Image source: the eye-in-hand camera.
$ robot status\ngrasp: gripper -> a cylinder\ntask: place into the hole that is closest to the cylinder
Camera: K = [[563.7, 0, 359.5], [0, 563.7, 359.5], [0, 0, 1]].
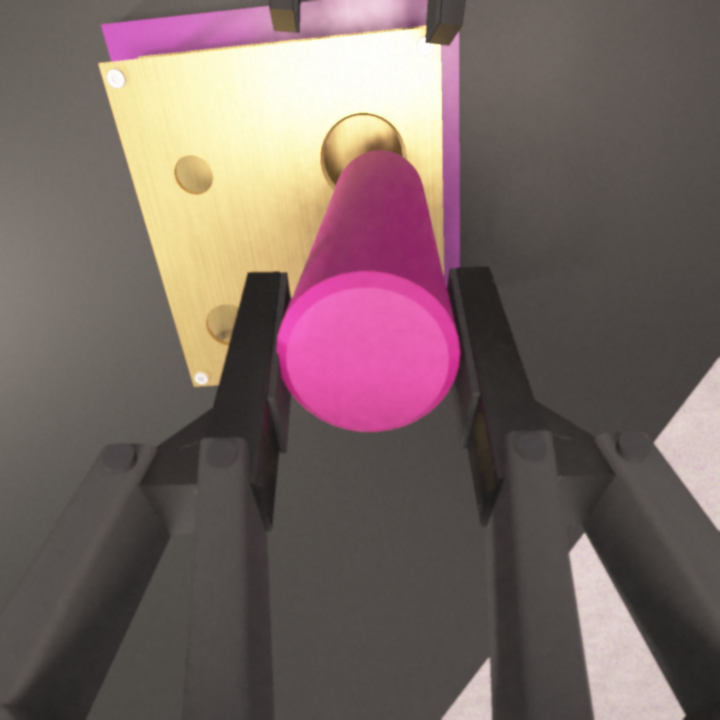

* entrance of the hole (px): (363, 159)
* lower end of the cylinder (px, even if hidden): (379, 195)
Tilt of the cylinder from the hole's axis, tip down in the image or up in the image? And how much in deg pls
down, 2 deg
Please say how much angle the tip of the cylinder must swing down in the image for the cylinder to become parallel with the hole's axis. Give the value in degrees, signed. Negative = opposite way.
-2
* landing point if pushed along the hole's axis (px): (378, 175)
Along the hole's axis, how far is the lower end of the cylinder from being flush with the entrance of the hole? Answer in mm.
Can't tell exactly from nearly end-on: probably 17 to 42 mm. A look from the side would settle it.
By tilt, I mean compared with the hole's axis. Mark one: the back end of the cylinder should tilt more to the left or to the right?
right
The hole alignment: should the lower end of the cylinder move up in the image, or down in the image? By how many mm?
up, 6.3 mm
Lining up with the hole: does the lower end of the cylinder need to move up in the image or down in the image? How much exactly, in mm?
up, 6.3 mm
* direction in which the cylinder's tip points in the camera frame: [0.05, -0.49, 0.87]
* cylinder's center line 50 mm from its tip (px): (376, 236)
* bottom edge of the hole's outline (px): (363, 198)
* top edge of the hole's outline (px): (363, 116)
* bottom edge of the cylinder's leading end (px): (379, 233)
